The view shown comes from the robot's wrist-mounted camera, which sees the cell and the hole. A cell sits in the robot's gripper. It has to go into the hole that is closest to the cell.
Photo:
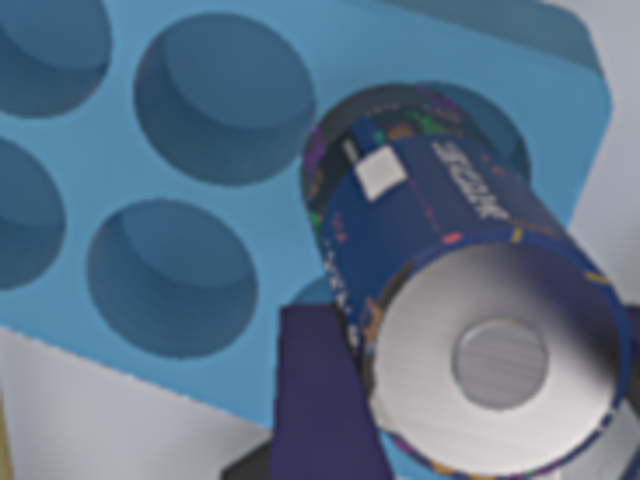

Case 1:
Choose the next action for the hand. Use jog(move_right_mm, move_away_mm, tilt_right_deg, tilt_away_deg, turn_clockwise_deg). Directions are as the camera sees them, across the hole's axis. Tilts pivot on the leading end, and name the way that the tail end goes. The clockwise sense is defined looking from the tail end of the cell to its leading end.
jog(5.0, 0.4, -13, 6, 0)
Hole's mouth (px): (431, 171)
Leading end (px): (393, 174)
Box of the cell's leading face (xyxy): [299, 82, 488, 265]
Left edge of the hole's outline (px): (335, 160)
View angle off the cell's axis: 23°
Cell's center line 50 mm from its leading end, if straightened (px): (372, 403)
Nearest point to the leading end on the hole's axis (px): (431, 181)
